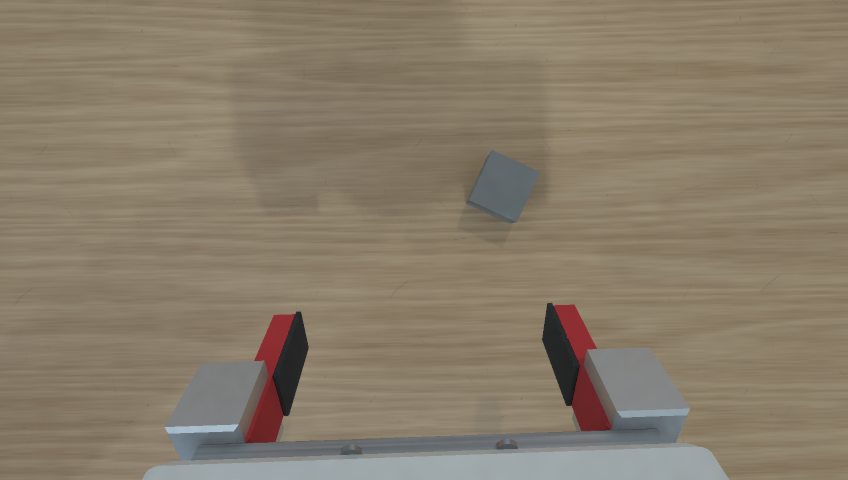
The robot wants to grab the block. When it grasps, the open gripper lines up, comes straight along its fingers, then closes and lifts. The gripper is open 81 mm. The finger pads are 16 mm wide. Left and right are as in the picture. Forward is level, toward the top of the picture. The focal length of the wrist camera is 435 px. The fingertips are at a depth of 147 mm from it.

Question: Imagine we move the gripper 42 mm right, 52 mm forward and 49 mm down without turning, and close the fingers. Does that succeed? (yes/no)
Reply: yes
